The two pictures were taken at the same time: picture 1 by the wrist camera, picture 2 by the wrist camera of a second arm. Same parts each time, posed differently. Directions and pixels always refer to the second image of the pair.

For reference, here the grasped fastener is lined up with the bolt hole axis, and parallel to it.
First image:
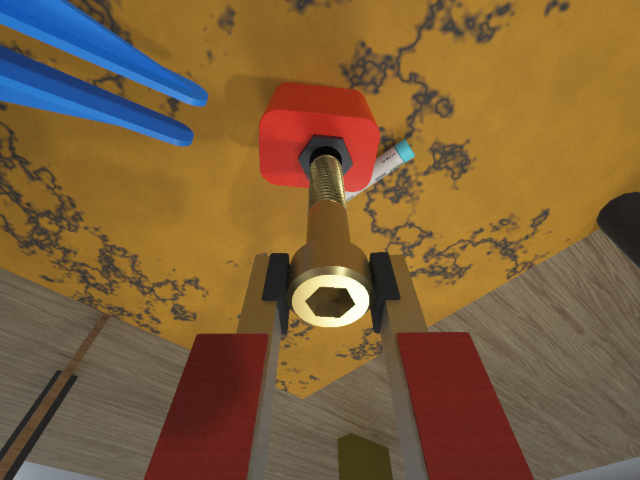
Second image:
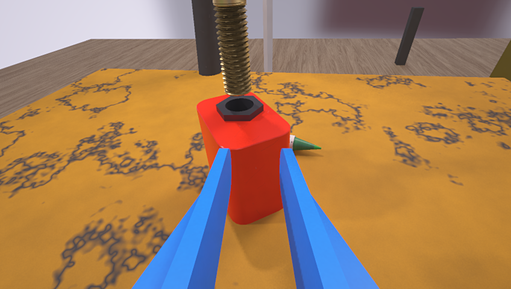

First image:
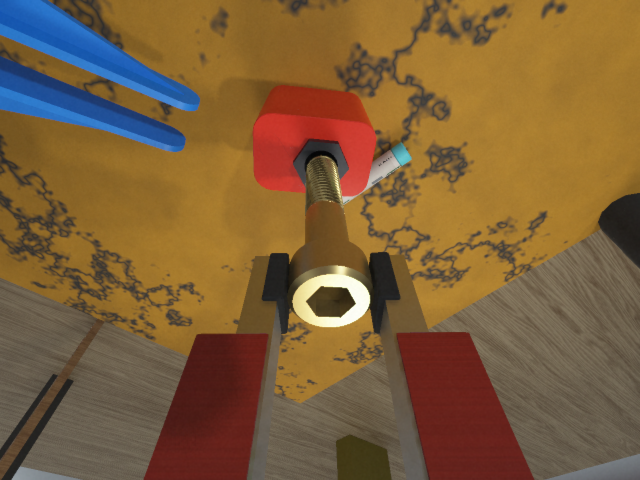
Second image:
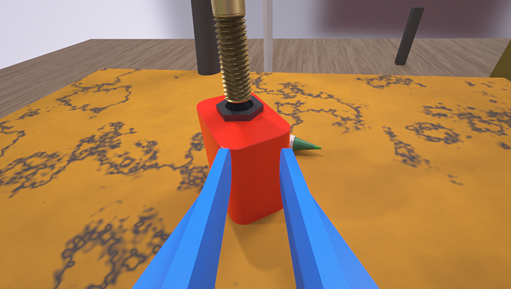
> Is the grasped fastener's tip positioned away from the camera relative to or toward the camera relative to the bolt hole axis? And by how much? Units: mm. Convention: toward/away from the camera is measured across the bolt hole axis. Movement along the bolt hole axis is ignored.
0.2 mm away
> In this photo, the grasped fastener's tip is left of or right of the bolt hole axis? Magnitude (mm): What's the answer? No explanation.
0.3 mm left
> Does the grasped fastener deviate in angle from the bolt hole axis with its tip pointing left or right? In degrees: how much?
0.6° right
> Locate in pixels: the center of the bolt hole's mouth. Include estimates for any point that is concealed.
(239, 104)
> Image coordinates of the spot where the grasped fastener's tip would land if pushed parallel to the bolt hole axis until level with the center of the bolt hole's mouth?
(239, 104)
